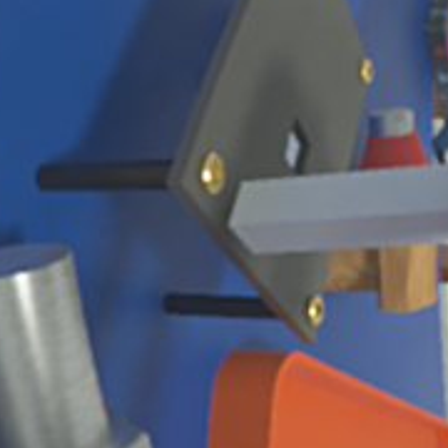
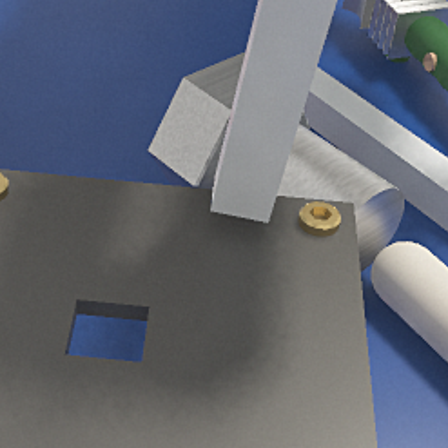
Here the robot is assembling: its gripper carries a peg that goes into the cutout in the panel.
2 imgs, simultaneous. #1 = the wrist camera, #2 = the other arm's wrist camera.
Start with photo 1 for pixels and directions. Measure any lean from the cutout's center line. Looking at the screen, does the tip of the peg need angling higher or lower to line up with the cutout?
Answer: Higher
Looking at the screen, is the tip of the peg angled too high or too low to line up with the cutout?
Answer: Too low
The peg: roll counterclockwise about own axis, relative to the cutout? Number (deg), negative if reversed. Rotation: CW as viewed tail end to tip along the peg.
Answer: -2
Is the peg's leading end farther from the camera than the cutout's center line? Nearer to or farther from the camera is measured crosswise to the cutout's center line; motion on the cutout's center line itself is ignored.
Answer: No
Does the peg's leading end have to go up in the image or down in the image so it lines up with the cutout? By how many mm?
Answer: Up, 12.3 mm
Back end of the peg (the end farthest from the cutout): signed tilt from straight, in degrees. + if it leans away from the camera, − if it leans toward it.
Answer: -5°
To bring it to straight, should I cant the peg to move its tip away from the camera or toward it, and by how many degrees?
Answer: Tip toward the camera, 5°
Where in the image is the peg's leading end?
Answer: (247, 218)
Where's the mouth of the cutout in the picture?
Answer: (298, 149)
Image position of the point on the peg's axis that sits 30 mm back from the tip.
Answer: (414, 206)
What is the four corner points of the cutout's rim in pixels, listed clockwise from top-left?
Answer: (295, 115), (310, 144), (301, 182), (284, 154)
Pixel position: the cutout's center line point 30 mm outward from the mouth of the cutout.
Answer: (441, 145)
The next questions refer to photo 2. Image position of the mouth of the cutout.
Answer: (108, 329)
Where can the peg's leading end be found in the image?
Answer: (241, 198)
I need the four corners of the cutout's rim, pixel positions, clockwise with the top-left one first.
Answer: (76, 299), (149, 306), (141, 362), (64, 354)
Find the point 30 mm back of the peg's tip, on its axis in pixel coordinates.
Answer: (291, 15)
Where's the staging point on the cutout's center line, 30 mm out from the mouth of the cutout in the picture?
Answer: (111, 139)
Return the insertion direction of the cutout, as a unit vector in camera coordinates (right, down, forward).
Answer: [-0.05, 0.73, 0.68]
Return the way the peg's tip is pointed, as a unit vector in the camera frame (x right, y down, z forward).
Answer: [-0.15, 0.72, 0.68]
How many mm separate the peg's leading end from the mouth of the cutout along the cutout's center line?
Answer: 2.5 mm
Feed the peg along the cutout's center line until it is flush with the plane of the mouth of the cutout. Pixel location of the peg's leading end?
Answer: (239, 211)
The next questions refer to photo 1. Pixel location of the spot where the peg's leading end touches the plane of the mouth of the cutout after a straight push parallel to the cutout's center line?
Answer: (234, 218)
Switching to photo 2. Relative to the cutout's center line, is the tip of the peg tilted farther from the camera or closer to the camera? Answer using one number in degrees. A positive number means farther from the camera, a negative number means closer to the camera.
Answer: 0
